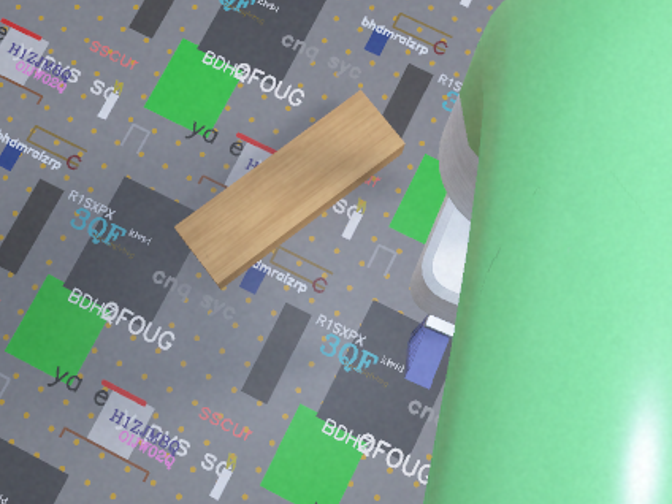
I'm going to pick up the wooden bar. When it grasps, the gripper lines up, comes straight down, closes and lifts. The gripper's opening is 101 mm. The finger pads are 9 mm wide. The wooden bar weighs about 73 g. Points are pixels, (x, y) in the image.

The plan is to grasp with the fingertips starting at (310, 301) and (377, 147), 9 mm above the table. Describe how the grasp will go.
A finger hits the wooden bar on the way in.
